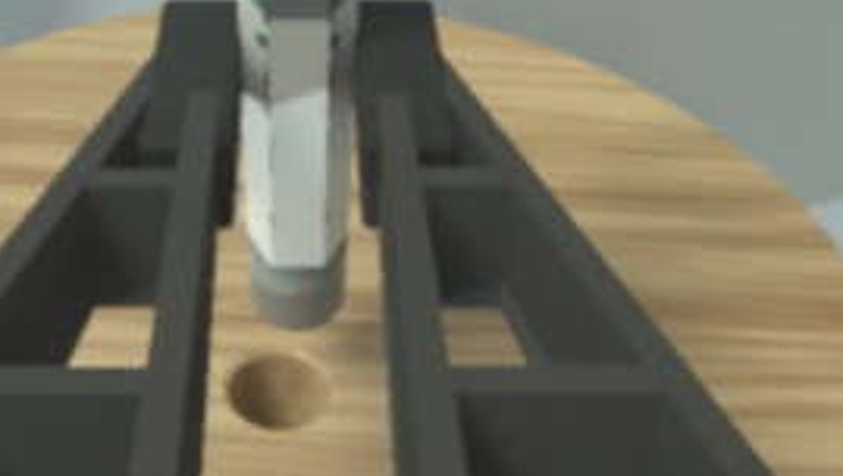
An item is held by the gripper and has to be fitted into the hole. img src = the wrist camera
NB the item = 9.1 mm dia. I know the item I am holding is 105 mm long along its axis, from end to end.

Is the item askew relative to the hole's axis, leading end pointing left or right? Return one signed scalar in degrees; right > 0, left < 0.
3
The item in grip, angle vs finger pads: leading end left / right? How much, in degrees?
0 degrees
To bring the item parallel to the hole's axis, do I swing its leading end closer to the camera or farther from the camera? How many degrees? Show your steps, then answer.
If it were straight, the item would be seen about 47° from end-on
It's seen about 34° from end-on
Its tail end leans 47 - 34 = 13° closer to the camera, so its leading end points farther from the camera
So: closer, 13 degrees
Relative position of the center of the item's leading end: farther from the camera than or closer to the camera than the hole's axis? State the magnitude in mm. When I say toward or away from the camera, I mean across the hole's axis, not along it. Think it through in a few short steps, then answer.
Leading end at [297, 296], hole at [279, 387]
Gap along the axis ≈ 12.6 mm
Pushed straight in, it lands at [289, 388]
Its miss has a component of 0.2 px closer to the camera
Scale that way ≈ 7.38 px/mm
Offset = 0.2 / 7.38 = 0.0 mm
So: 0.0 mm
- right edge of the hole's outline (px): [330, 392]
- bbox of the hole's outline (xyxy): [228, 350, 330, 426]
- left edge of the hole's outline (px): [228, 383]
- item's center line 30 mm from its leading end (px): [298, 85]
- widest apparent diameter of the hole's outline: 102 px
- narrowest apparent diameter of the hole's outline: 75 px
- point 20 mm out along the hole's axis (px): [291, 236]
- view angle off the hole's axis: 44 degrees
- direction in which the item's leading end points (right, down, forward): [-0.01, 0.67, 0.75]
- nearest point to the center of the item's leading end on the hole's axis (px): [286, 295]
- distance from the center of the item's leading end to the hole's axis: 1.0 mm
